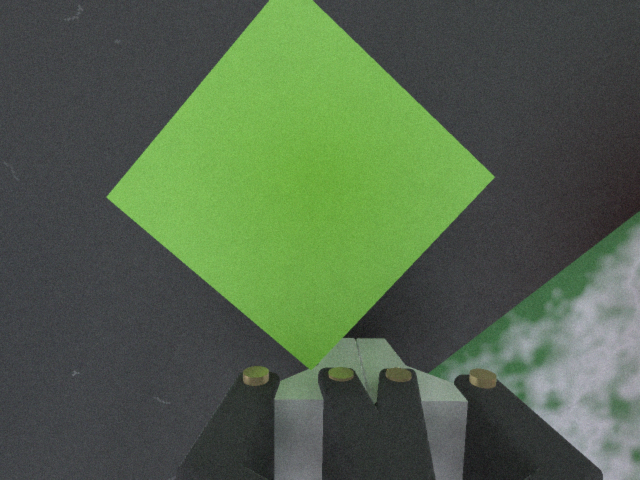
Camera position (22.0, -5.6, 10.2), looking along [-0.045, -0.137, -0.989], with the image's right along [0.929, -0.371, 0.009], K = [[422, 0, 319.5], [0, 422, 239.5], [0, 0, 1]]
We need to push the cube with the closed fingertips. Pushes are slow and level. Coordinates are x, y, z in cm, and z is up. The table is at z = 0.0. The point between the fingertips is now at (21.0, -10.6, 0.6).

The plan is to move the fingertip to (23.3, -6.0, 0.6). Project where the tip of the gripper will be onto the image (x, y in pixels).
(378, 172)

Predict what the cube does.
It slides, and turns counterclockwise by about 25° (seen from above).

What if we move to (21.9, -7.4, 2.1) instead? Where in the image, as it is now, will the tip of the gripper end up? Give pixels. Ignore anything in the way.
(344, 263)
